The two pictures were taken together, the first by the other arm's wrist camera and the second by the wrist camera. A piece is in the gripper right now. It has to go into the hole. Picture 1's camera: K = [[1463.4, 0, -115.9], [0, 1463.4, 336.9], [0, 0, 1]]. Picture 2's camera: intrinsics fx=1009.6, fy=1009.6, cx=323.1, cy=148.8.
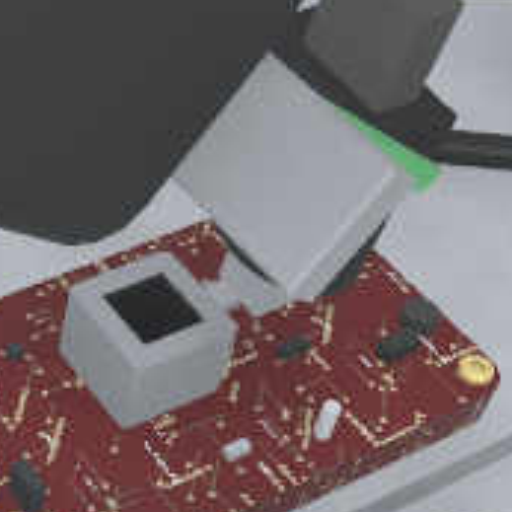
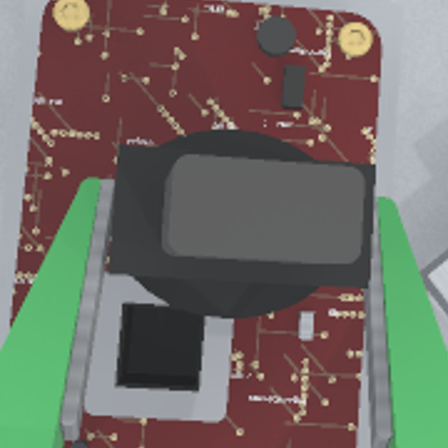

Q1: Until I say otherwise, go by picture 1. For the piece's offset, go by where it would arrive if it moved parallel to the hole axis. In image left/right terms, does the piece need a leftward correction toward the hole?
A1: Yes

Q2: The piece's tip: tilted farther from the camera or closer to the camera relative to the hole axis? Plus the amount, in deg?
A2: farther, 3°

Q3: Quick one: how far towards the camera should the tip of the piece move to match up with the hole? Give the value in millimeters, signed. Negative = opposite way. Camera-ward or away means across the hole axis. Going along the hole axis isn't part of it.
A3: 10.6
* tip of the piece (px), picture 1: (259, 287)
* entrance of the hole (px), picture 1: (153, 308)
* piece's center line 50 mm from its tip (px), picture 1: (349, 90)
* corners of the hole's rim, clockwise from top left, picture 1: (106, 297), (161, 275), (200, 319), (145, 341)
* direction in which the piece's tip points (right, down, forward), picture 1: [-0.09, 0.61, 0.79]
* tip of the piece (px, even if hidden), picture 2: (207, 231)
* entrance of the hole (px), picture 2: (160, 346)
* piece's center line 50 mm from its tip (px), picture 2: (241, 219)
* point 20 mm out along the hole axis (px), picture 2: (153, 358)
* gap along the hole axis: 2.2 mm
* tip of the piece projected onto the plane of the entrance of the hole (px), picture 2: (207, 232)
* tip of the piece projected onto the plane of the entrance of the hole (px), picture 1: (257, 295)
